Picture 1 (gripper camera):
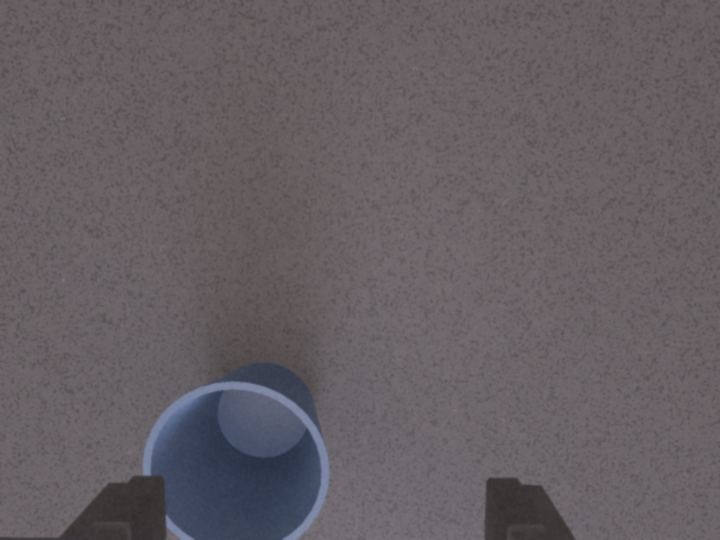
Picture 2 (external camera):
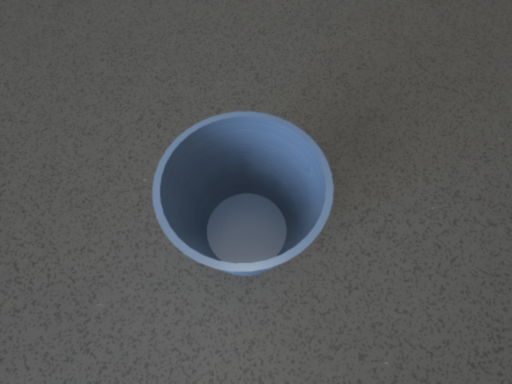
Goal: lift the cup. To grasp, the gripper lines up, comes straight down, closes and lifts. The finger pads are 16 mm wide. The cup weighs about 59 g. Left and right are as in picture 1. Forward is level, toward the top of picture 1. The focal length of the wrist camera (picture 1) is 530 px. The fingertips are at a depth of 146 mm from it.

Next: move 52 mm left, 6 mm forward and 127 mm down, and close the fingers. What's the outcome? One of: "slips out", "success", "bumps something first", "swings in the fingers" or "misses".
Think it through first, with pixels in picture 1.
Open fingertips: (155, 354) and (326, 354)
Their height above the table: 35 mm
Way in: clear.
The fingers overlap it by 35 mm from their tips.
They meet a corner or a slope.
That's too steep for friction to hold.
Answer: slips out
